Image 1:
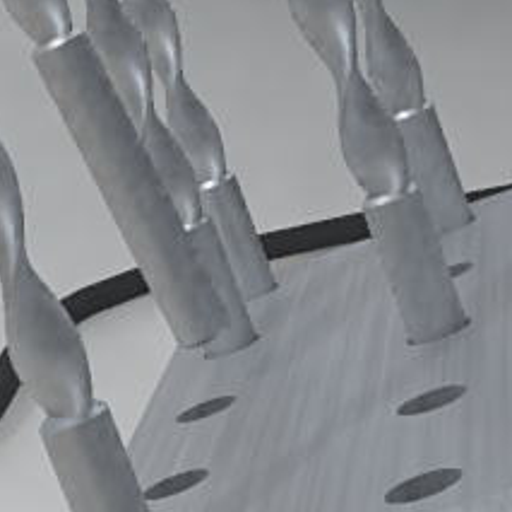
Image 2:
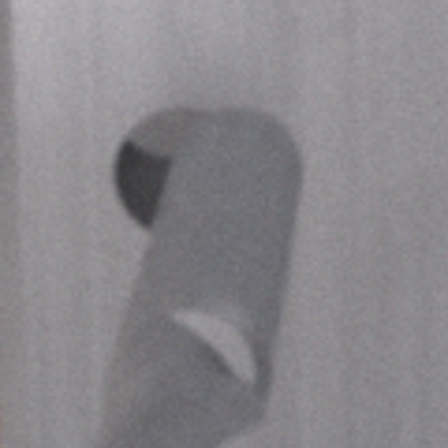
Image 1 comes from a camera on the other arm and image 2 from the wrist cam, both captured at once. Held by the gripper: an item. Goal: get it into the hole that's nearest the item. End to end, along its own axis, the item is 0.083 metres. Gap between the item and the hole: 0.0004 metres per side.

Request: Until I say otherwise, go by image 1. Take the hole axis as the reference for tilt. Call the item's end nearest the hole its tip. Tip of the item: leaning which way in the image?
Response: Right
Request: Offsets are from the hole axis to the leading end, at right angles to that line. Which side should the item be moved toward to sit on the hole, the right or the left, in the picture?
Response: left
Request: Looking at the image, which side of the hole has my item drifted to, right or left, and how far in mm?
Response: Right, 3.1 mm
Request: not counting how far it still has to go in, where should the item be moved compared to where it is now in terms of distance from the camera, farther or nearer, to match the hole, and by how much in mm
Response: nearer, 1.3 mm
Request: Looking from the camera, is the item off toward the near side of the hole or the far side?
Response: Far side
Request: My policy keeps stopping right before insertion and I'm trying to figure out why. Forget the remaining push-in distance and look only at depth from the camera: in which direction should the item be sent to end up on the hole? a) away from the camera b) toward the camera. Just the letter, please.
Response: b
